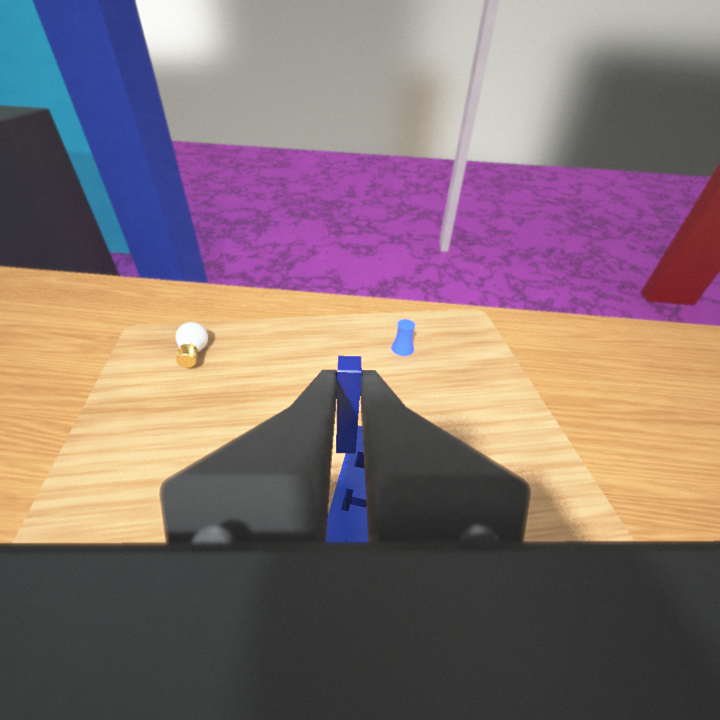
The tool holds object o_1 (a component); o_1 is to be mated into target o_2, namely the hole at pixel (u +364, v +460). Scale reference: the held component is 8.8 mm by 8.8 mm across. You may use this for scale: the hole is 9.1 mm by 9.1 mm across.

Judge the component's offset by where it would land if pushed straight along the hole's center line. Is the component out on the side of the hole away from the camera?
No
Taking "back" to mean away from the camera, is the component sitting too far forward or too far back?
too far forward
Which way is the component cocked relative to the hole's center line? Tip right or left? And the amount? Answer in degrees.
1 degree left
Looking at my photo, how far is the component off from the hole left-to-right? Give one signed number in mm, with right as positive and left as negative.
-9.3 mm
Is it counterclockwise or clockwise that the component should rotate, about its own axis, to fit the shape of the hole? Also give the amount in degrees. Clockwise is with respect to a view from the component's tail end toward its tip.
13 degrees clockwise
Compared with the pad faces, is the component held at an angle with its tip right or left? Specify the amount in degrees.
1 degree left
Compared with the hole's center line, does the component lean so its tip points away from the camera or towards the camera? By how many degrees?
0 degrees
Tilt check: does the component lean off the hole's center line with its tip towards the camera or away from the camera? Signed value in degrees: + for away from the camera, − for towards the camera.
0
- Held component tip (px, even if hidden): (345, 445)
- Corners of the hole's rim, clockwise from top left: (357, 451), (375, 454), (372, 470), (353, 466)
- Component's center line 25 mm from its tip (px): (347, 409)
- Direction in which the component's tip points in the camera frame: [-0.05, 0.74, 0.67]
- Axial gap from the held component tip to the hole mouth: 19.3 mm
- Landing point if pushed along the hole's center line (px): (345, 469)
